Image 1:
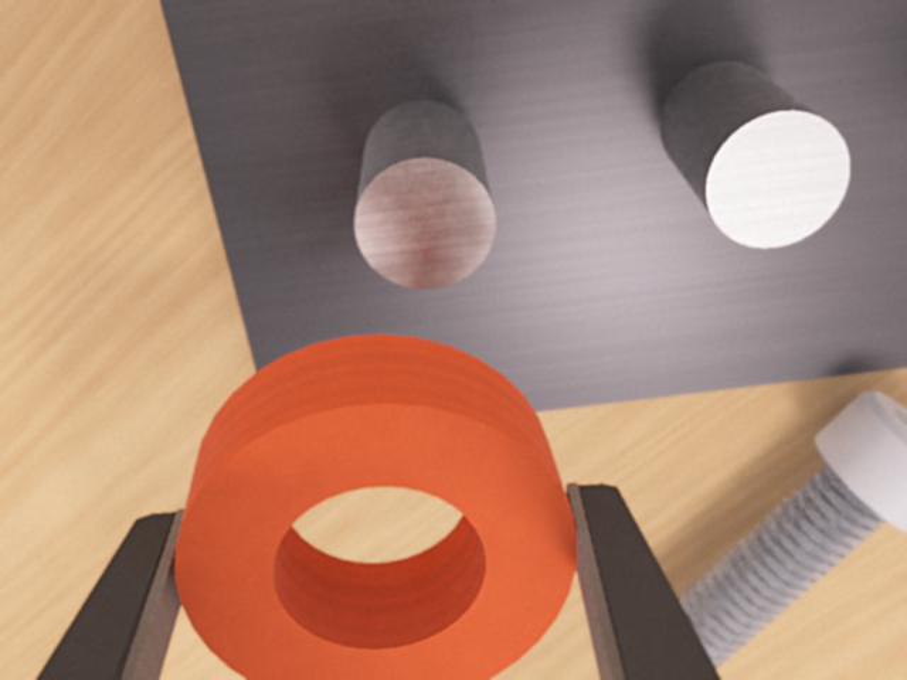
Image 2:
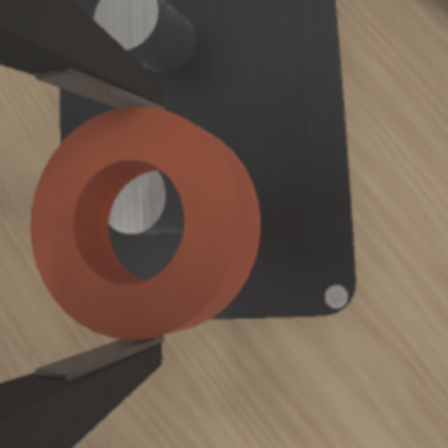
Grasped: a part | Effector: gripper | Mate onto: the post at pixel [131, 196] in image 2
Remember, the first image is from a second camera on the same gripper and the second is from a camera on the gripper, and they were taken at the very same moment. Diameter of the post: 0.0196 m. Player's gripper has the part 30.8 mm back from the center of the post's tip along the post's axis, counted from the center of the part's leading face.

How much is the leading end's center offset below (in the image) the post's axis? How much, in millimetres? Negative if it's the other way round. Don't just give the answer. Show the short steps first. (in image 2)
Leading end at (158, 226), post at (131, 196)
Gap along the axis ≈ 30.8 mm
Pushed straight on, it lands at (208, 226)
Its miss has a component of 26.3 px down in the image
Scale that way ≈ 3.95 px/mm
Offset = 26.3 / 3.95 = 6.7 mm
=> +6.7
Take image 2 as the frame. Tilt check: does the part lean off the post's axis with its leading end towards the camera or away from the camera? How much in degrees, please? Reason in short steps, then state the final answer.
Leading end at (158, 226)
10 mm back along its center line: (137, 223)
If it were straight, that would be at (137, 226)
The difference has a component of 0.3 px away from the camera
At about 4.72 px/mm, that's 0.3 / 4.72 = 0.1 mm
Its rear end leans asin(0.1 / 10) = 1° that way, so its leading end points towards the camera
=> towards, 1 degree
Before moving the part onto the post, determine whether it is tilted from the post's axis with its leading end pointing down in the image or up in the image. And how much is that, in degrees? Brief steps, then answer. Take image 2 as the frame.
Leading end at (158, 226)
10 mm back along its center line: (137, 223)
If it were straight, that would be at (137, 226)
The difference has a component of 3.3 px up in the image
At about 5.27 px/mm, that's 3.3 / 5.27 = 0.6 mm
Its rear end leans asin(0.6 / 10) = 3° that way, so its leading end points down in the image
=> down, 3 degrees
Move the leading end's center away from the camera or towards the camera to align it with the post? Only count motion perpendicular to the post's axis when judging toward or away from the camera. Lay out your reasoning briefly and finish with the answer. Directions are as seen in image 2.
Image 2: leading end at (158, 226), post at (131, 196)
Image 1: leading end at (376, 489), post at (425, 225)
Let g be the gap along the axis, d the offset away from image 2's camera, and s the offset downward in image 2
s ≈ 6.7 mm
In image 2 it looks -6.1 mm out along the axis: 0.44 g + 0.9 d - 0.04 s = -6.1
In image 1 it looks 31.7 mm out along the axis: 0.38 g - 0.92 d - 0.01 s = 31.7
Solving: g = 31.1 mm, d = -21.7 mm
=> away
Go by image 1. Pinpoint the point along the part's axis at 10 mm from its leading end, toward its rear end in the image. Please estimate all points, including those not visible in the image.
(379, 544)
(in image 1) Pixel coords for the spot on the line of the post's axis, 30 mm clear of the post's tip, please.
(428, 328)
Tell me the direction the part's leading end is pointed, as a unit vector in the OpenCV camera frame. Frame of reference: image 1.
[-0.10, -0.48, 0.87]
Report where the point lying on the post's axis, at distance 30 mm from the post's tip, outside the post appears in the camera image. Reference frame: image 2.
(71, 190)
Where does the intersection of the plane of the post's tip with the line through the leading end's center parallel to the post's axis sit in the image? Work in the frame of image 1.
(383, 361)
